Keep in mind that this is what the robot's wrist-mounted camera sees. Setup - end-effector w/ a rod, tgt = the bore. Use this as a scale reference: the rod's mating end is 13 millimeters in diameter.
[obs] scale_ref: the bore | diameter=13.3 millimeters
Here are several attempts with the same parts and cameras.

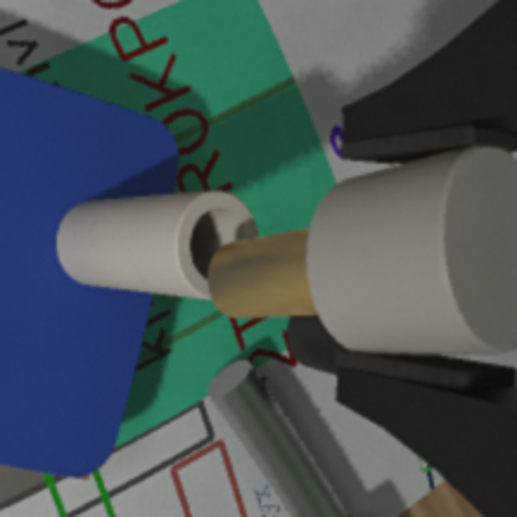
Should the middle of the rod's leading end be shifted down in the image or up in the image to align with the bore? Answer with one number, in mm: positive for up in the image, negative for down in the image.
5.7
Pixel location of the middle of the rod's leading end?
(237, 279)
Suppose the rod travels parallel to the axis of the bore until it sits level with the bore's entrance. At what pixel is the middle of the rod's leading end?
(217, 278)
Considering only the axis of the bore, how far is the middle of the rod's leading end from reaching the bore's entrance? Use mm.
6.4 mm

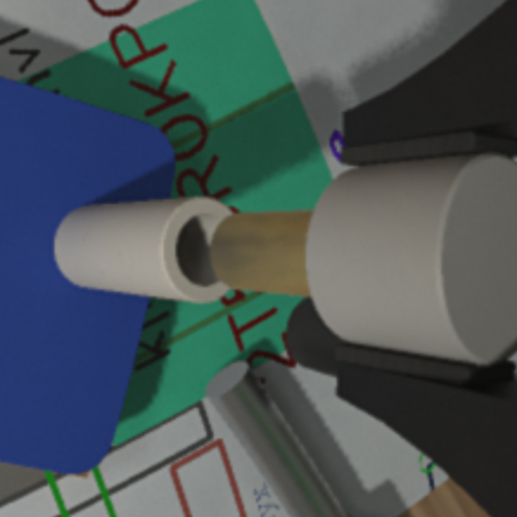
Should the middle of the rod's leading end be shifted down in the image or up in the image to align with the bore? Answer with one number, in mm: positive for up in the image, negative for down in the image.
0.0
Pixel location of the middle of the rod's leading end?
(240, 251)
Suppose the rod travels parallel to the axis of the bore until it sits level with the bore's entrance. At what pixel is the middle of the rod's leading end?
(205, 250)
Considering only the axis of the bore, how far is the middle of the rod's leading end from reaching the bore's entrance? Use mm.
11.6 mm
